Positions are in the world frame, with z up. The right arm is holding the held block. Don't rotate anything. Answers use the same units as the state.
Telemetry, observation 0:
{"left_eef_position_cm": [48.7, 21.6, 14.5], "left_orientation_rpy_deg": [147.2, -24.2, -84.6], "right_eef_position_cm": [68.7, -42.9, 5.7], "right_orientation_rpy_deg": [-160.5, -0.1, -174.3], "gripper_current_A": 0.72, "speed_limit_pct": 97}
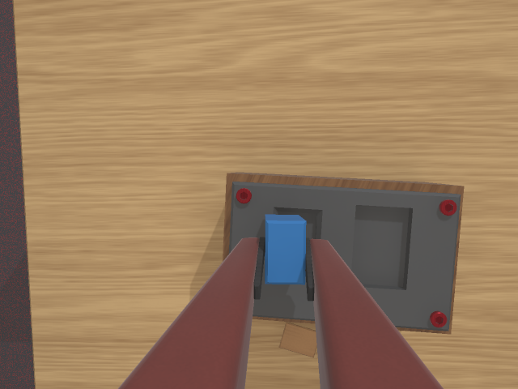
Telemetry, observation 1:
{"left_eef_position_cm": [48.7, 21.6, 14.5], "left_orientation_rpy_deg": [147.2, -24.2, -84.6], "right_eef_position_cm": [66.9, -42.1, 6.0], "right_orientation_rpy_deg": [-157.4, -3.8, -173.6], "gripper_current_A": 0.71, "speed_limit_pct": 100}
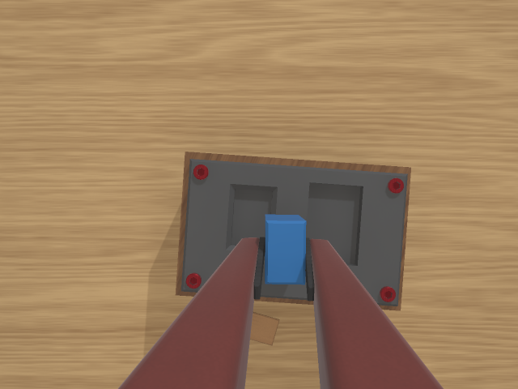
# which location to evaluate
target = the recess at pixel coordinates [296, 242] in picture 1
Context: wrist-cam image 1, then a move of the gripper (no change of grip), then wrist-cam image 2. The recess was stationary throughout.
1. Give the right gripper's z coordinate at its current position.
6.0
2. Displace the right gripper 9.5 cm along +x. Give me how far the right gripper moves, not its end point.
[9.5, 0.0, 0.0]
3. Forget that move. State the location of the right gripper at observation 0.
[68.7, -42.9, 5.7]
